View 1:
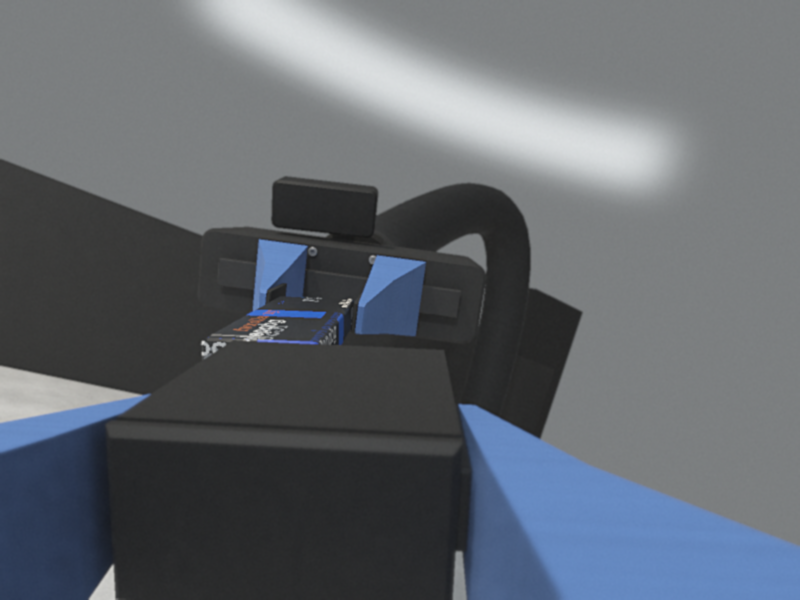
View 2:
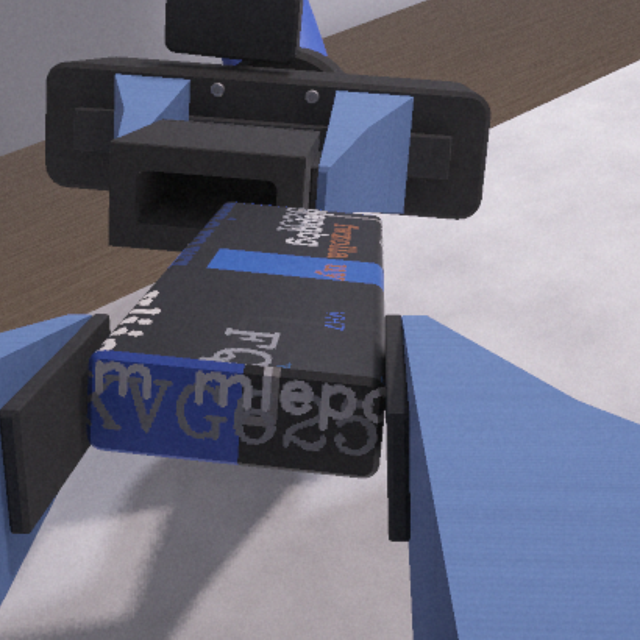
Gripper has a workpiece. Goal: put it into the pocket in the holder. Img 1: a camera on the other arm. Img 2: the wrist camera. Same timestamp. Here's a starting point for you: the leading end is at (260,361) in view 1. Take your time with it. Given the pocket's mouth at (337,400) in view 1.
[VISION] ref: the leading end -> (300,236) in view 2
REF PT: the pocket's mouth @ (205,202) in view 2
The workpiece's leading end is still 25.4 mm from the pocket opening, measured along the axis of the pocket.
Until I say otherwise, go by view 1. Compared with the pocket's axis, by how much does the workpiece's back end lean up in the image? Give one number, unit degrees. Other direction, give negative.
0.0
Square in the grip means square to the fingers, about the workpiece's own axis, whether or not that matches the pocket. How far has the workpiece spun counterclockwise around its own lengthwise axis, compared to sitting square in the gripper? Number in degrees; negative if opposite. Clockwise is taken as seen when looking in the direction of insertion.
-5.8
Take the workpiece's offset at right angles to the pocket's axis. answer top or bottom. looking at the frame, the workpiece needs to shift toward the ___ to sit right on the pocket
bottom
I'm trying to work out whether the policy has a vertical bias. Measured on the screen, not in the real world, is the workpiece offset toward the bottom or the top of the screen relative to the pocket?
Top
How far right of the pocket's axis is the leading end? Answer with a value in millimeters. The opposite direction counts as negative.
-25.6
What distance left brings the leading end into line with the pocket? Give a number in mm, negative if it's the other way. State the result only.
-25.6
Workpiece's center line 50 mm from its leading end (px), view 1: (300,324)
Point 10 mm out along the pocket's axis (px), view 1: (343,386)
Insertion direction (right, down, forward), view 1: [-0.03, 0.16, -0.99]
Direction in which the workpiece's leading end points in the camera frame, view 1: [-0.03, 0.16, -0.99]
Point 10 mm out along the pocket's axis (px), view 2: (195,211)
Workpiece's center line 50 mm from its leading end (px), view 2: (267,324)
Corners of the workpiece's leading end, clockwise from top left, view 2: (225,204), (379,218), (374,268), (222,253)
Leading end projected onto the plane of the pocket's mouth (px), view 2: (310,209)
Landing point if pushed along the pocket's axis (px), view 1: (226,392)
